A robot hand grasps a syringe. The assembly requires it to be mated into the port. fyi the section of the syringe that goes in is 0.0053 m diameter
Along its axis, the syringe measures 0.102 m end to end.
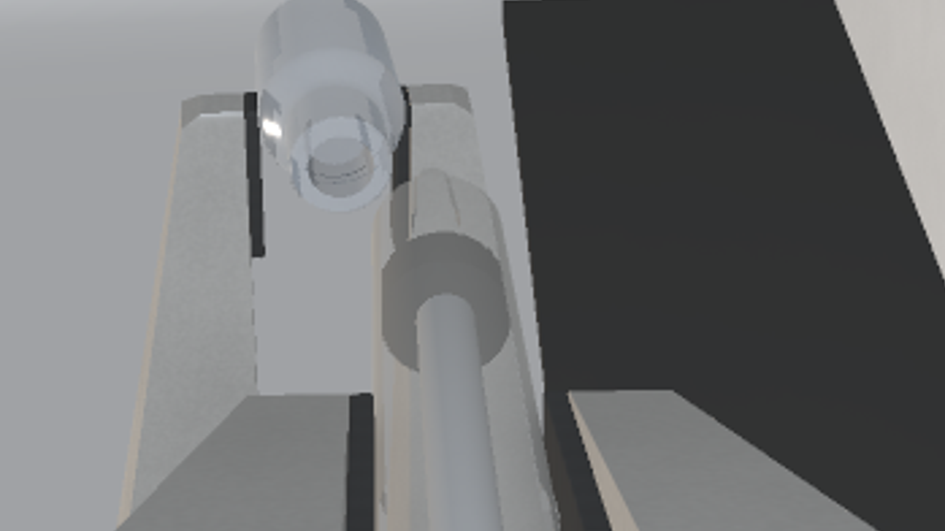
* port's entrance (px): [341, 167]
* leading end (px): [432, 185]
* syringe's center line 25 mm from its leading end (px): [442, 294]
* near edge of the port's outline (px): [333, 137]
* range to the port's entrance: 17.0 cm
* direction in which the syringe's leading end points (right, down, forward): [0.01, -0.34, 0.94]
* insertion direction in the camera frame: [-0.08, -0.33, 0.94]
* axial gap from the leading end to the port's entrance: 1.5 mm
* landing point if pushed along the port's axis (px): [430, 179]
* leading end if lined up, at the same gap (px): [342, 172]
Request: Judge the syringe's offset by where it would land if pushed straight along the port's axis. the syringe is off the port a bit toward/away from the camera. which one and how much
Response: away, 4.1 mm
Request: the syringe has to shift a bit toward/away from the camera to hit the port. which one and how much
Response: toward, 4.1 mm
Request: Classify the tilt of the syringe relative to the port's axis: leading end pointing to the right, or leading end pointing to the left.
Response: right
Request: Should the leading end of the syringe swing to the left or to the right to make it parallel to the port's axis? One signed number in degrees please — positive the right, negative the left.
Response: -4.9
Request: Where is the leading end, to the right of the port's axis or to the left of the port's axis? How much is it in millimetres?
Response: 9.4 mm right
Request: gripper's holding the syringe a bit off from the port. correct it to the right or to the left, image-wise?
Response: to the left
